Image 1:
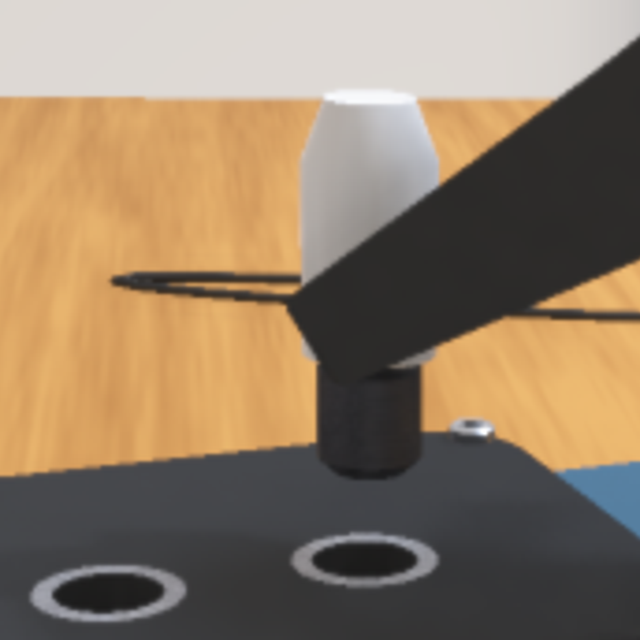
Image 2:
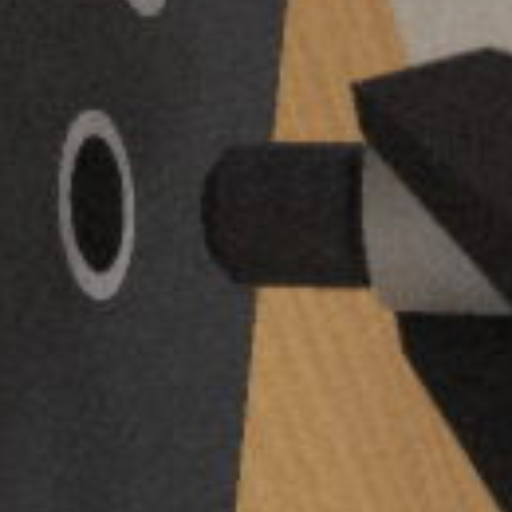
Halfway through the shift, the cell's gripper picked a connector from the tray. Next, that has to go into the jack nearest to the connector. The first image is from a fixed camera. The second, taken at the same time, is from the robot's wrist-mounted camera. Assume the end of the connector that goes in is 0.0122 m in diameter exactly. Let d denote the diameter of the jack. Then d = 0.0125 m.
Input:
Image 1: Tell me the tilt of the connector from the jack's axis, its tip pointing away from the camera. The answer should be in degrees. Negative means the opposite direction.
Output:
-1
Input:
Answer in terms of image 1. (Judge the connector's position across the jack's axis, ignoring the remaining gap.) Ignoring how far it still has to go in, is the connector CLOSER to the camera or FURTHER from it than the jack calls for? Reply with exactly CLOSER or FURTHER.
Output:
FURTHER
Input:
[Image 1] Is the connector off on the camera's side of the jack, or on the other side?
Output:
the other side
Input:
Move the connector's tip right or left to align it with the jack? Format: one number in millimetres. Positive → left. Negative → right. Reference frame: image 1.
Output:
0.6
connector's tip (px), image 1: (369, 469)
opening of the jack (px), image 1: (365, 559)
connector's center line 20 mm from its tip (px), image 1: (369, 300)
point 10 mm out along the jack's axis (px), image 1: (364, 478)
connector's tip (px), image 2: (217, 214)
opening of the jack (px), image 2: (97, 203)
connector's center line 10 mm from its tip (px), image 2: (336, 214)
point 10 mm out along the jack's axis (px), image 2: (206, 201)
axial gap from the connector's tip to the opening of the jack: 10.8 mm
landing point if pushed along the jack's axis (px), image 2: (99, 216)
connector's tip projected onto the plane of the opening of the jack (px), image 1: (369, 556)
